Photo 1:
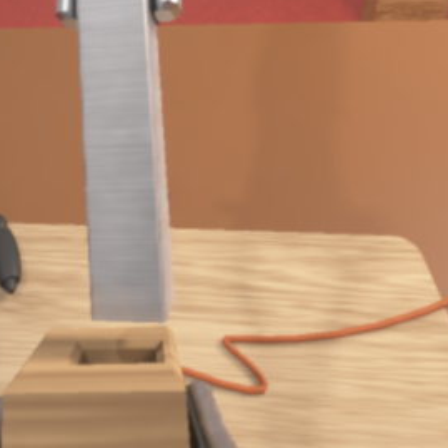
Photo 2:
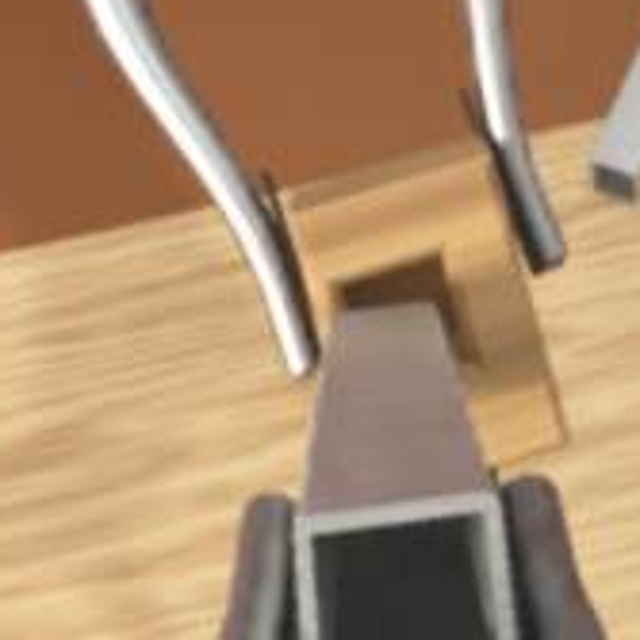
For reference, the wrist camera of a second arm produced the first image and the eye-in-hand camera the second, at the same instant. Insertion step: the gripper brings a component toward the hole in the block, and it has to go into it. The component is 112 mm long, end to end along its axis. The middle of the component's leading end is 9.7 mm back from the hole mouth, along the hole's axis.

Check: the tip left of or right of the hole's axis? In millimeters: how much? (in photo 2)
5 mm left
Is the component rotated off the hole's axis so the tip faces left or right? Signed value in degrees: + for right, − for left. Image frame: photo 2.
0
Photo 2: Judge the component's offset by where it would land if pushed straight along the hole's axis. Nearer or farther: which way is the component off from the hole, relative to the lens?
Farther
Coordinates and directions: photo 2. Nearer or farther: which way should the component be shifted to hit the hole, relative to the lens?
Nearer
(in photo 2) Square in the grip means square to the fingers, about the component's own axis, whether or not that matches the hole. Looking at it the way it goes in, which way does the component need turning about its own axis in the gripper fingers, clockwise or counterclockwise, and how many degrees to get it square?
3° clockwise
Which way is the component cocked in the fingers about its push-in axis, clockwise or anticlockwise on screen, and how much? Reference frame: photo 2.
anticlockwise, 3°
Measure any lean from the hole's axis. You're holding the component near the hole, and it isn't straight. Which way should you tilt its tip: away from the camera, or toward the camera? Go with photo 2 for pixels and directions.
toward
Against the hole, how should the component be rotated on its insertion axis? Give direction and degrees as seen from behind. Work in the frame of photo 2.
Anticlockwise 10°
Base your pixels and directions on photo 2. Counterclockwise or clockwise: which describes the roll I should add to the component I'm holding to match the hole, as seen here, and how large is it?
Counterclockwise, 10°.
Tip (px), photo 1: [134, 308]
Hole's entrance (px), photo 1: [117, 350]
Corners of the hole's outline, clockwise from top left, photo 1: [83, 341], [155, 340], [157, 361], [74, 362]
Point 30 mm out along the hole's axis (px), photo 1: [113, 231]
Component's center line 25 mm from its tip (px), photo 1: [129, 214]
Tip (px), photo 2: [386, 367]
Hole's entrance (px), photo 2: [405, 327]
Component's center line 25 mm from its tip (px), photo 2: [389, 401]
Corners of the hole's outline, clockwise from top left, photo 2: [338, 288], [443, 255], [473, 366], [367, 400]
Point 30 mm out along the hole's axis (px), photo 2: [417, 388]
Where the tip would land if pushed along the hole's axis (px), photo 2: [383, 348]
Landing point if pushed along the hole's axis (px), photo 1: [136, 348]
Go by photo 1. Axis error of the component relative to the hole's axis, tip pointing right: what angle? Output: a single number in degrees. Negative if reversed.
1
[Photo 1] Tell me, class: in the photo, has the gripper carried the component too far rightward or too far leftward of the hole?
It has carried it too far rightward.
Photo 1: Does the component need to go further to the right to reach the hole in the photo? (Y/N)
N
